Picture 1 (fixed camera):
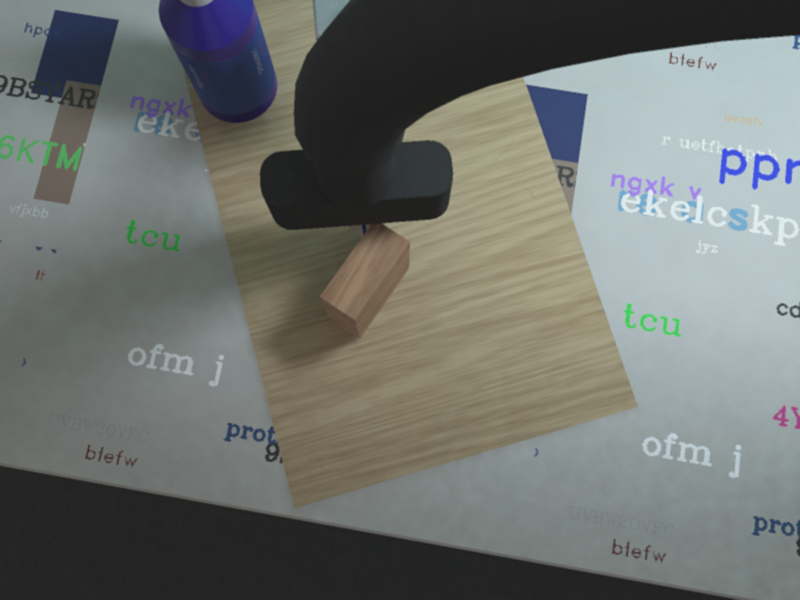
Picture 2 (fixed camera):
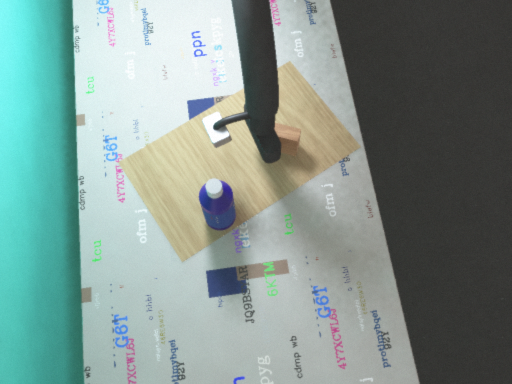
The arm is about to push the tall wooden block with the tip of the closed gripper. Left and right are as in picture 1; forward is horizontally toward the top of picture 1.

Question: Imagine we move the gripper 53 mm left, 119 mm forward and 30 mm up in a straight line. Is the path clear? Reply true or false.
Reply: false
